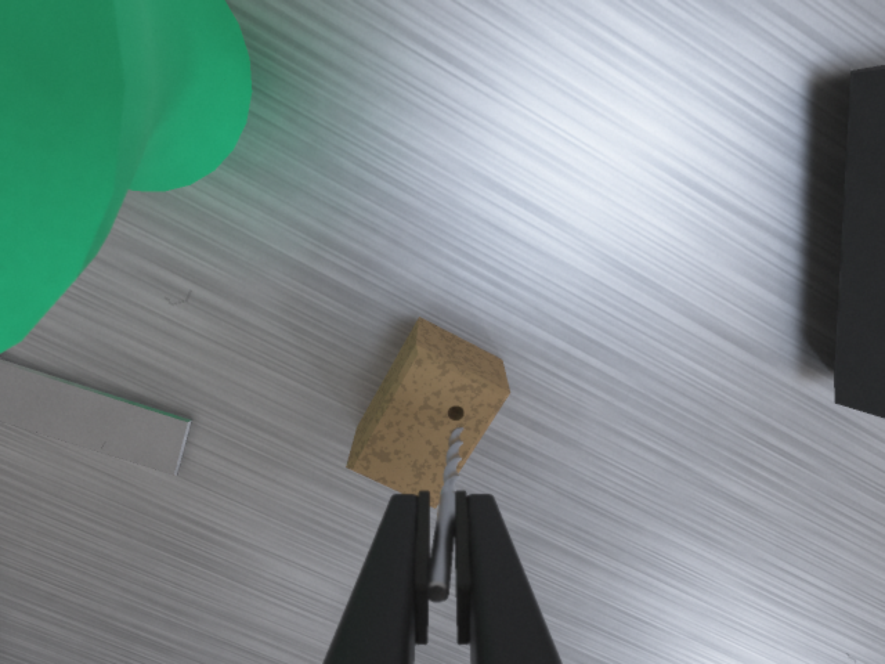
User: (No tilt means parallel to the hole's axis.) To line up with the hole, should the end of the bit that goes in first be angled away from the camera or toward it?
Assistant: toward

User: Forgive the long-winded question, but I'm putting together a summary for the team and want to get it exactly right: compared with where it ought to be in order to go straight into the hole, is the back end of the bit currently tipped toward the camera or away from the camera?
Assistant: Toward

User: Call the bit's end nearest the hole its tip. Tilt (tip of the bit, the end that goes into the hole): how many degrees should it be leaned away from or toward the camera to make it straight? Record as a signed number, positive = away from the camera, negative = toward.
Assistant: -8°

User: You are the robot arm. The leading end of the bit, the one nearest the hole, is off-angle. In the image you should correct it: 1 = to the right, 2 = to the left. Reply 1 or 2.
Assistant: 2
